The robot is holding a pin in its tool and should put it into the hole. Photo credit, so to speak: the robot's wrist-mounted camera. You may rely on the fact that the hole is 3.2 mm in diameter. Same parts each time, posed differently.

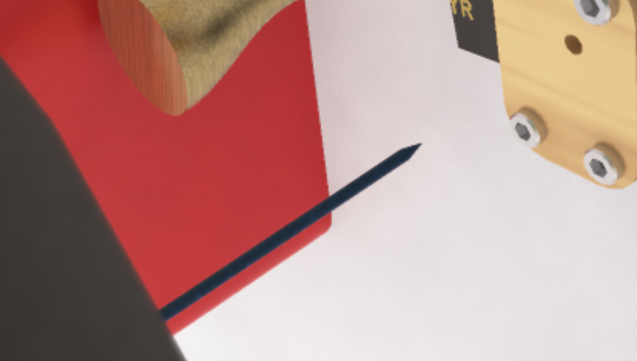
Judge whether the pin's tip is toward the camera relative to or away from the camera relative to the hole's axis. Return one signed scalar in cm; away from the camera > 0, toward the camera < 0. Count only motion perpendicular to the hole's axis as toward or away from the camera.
0.1

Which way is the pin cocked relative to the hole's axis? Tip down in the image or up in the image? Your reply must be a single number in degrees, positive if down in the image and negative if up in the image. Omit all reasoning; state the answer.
0

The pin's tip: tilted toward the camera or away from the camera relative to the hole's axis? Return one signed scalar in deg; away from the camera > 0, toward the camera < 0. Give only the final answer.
-1

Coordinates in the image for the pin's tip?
(421, 143)

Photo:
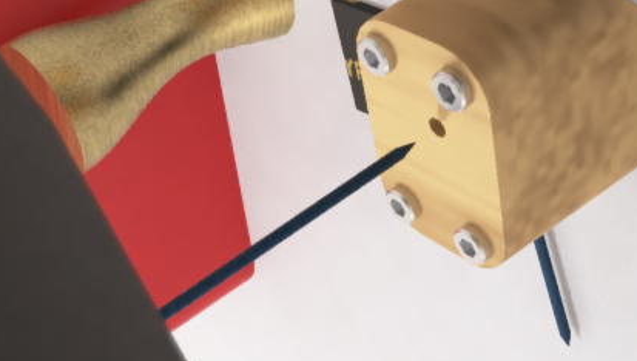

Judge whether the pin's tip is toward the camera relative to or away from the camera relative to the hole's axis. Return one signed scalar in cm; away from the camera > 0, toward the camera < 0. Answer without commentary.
0.0

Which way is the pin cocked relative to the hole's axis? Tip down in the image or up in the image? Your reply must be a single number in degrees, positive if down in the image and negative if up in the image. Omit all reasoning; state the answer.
0

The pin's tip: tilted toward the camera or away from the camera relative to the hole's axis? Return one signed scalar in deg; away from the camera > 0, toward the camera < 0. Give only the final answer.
0

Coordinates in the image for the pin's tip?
(415, 142)

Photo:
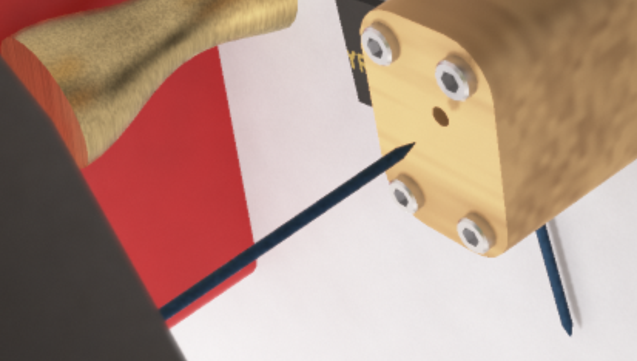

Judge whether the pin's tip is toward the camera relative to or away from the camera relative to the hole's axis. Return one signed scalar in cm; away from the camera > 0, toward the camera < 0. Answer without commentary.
-0.1

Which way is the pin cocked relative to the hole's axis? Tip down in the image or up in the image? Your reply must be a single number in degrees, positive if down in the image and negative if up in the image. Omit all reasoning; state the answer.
0

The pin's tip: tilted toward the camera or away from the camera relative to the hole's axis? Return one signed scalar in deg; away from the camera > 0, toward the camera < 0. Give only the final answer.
0

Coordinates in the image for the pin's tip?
(415, 142)

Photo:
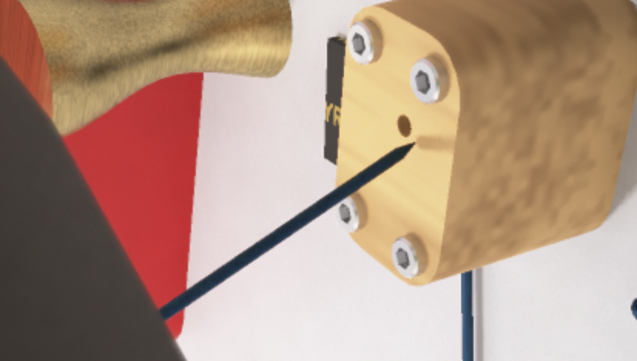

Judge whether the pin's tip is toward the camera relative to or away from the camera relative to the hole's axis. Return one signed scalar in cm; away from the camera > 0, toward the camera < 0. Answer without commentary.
-0.2

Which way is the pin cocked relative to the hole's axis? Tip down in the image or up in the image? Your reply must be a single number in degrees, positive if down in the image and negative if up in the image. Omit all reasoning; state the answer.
-17

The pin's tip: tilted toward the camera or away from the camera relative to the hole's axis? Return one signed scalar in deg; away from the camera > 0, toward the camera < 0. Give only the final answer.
-4

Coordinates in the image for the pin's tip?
(415, 142)

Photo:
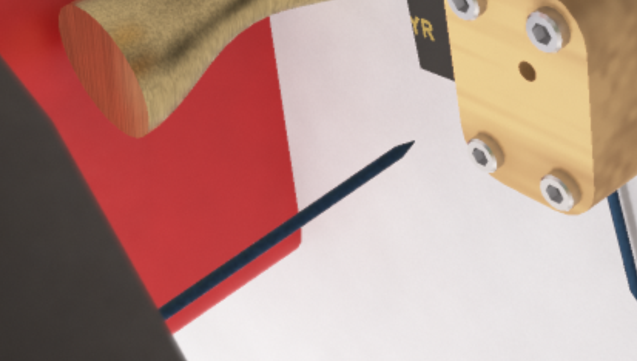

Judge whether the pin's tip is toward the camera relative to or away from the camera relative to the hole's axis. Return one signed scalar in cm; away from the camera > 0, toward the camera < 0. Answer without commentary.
0.3

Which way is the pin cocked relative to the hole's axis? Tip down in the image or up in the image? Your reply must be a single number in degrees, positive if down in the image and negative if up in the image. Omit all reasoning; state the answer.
0

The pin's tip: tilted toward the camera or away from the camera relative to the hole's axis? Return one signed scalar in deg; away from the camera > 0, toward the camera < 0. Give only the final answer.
0

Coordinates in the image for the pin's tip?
(414, 141)
